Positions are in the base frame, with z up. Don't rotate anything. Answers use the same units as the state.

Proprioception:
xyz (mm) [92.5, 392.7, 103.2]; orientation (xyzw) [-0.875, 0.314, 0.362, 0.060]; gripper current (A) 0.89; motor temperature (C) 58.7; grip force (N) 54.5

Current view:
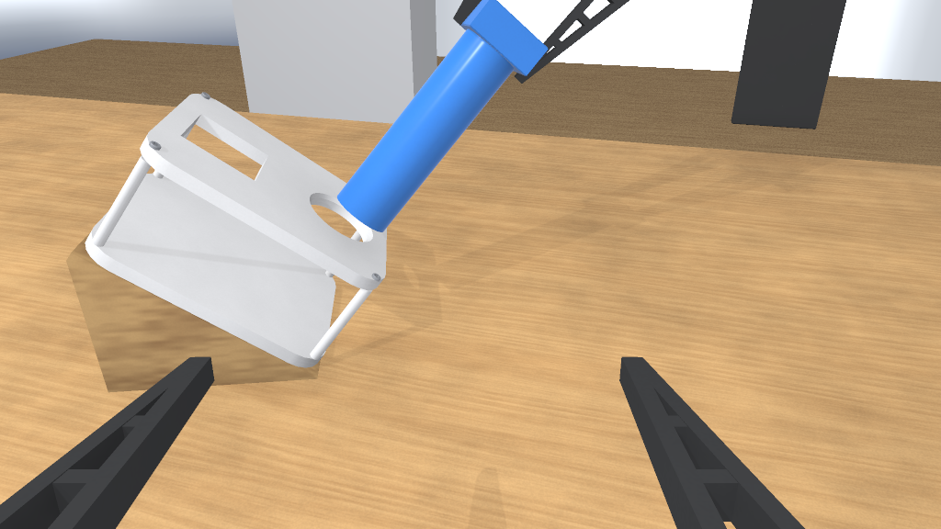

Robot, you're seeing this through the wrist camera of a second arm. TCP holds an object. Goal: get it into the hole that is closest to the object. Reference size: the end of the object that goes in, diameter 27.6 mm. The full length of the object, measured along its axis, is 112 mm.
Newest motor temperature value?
58.7 C
